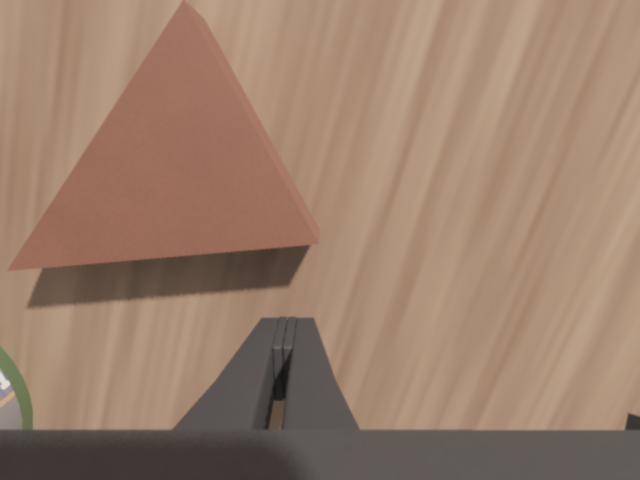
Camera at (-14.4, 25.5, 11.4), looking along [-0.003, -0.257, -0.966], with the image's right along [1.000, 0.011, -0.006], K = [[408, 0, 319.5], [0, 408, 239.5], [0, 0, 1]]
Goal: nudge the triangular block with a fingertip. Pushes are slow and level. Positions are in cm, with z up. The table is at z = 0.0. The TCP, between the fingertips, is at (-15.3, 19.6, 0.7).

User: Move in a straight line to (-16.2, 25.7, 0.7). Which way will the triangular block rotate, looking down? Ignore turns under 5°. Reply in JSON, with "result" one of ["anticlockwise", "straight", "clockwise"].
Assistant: {"result": "anticlockwise"}
